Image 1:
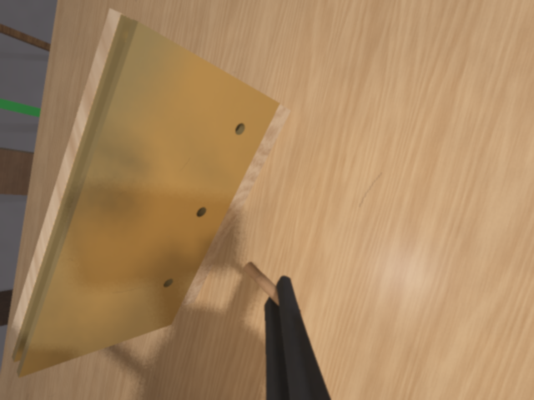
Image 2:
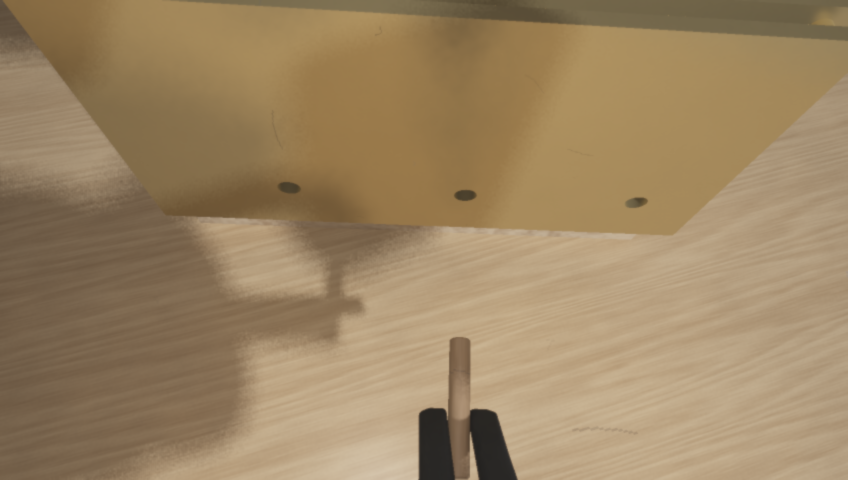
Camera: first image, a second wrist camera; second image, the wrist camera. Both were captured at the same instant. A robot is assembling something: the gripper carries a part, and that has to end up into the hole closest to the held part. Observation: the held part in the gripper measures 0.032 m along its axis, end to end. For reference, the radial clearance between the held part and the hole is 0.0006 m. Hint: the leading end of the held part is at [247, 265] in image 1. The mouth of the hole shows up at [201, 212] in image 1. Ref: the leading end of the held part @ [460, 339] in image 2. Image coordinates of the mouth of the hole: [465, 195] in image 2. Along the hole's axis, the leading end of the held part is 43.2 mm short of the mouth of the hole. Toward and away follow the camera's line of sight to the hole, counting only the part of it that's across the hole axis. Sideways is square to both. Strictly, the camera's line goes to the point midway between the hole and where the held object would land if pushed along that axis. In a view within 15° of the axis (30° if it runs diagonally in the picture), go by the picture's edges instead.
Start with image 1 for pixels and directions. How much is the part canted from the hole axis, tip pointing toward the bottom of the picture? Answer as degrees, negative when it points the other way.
-1
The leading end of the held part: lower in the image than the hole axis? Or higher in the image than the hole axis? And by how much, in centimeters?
0.4 cm lower
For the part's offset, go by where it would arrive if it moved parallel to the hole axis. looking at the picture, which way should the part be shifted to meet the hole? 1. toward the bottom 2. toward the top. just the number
2
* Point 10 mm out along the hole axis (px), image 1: [212, 222]
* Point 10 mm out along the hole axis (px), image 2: [466, 226]
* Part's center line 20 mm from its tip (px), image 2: [458, 422]
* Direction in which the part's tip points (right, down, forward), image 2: [0.04, -0.91, 0.42]
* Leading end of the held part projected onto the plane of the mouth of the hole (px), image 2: [457, 189]
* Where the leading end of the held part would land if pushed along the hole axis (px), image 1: [195, 215]
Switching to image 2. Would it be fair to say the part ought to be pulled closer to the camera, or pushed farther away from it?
pushed
